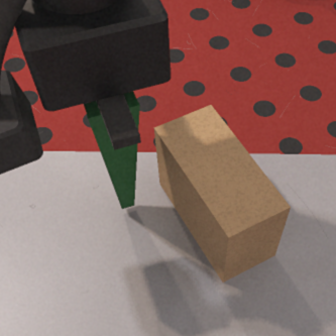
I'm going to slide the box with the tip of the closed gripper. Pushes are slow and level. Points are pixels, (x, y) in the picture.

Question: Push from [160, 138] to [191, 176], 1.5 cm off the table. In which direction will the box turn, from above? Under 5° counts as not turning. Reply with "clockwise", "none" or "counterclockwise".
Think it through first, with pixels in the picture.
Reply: In the picture, it goes mostly down.
The center of mass is at [216, 194]. Projected to the push's height, it's at [216, 206].
The push's line passes through the center of mass.
Pushing down, through the center of mass, slides it with almost no turn.
Answer: none
